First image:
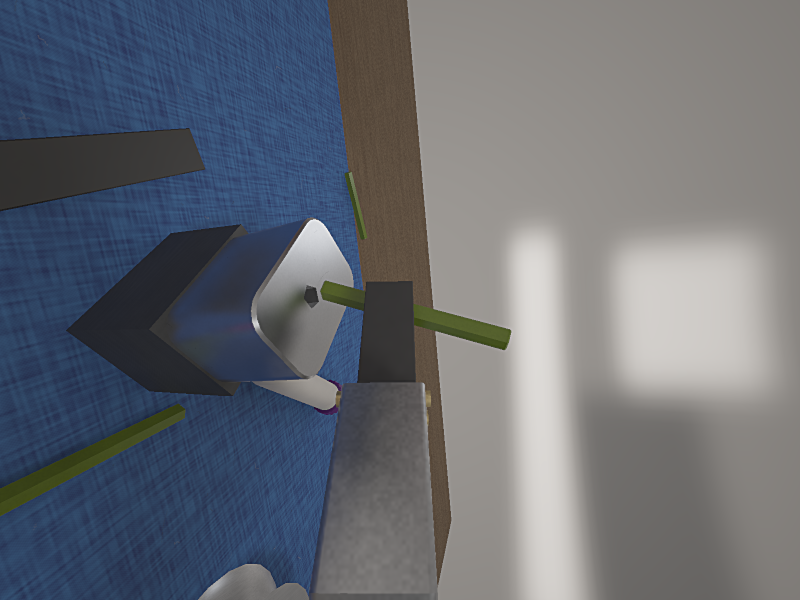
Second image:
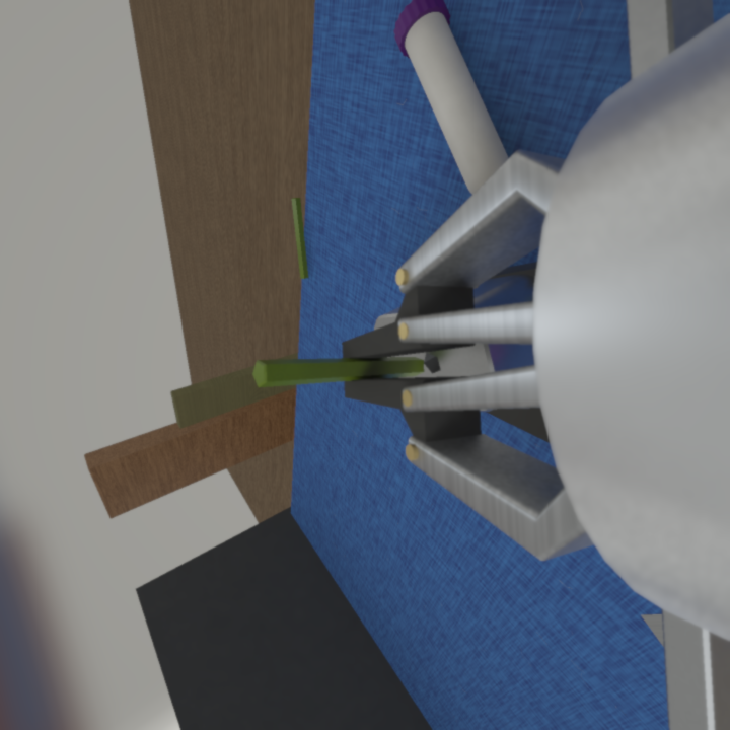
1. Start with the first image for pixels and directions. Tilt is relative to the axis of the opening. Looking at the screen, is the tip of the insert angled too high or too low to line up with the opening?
Too high
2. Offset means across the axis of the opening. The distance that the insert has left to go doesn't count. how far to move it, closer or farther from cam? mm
closer, 3.6 mm
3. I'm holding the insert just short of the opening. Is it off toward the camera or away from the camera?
It's off away from the camera.
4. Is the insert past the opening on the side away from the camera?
Yes
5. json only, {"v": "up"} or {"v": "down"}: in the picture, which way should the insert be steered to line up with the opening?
{"v": "down"}
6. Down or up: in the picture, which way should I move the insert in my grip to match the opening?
down
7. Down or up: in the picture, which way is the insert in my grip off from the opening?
up
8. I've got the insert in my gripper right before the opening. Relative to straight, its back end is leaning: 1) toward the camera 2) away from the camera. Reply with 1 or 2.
2
